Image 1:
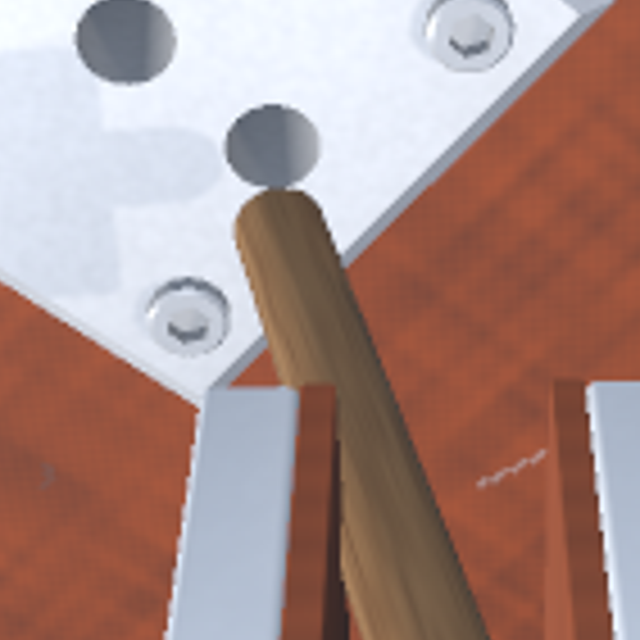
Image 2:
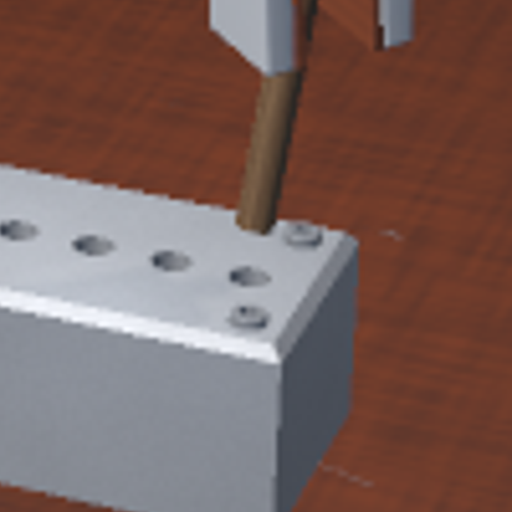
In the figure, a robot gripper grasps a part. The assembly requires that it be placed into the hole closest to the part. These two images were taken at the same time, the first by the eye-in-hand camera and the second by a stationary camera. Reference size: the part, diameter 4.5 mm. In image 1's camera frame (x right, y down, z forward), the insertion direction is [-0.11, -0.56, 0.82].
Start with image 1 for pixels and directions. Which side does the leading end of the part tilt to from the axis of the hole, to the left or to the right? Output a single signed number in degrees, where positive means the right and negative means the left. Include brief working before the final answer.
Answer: Leading end at (278, 227)
20 mm back along its center line: (365, 470)
If it were straight, that would be at (296, 478)
The difference has a component of 69.6 px to the right
At about 24.18 px/mm, that's 69.6 / 24.18 = 2.9 mm
Its rear end leans asin(2.9 / 20) = 8° that way, so its leading end points to the left
=> -8
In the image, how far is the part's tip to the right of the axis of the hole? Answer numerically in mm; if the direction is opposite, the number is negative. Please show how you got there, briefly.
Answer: Leading end at (278, 227), hole at (273, 147)
Gap along the axis ≈ 6.9 mm
Pushed straight in, it lands at (273, 158)
Its miss has a component of 0.2 px to the right
Scale that way ≈ 19.36 px/mm
Offset = 0.2 / 19.36 = 0.0 mm
=> 0.0
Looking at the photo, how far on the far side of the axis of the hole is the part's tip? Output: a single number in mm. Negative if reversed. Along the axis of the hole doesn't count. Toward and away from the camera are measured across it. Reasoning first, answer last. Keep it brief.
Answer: Image 1: leading end at (278, 227), hole at (273, 147)
Image 2: leading end at (255, 226), hole at (249, 277)
Let g be the gap along the axis, d the offset away from image 1's camera, and s the offset to the right in image 1
s ≈ 0.0 mm
In image 1 it looks 3.9 mm out along the axis: 0.49 g + 0.87 d = 3.9
In image 2 it looks 5.9 mm out along the axis: 0.89 g - 0.4 d + 0.22 s = 5.9
Solving: g = 6.9 mm, d = 0.6 mm
=> 0.6
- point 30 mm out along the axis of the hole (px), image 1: (298, 513)
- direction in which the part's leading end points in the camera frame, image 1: [-0.25, -0.55, 0.80]
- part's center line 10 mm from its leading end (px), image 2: (270, 146)
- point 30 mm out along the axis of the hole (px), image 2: (261, 41)
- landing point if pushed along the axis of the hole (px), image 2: (252, 279)
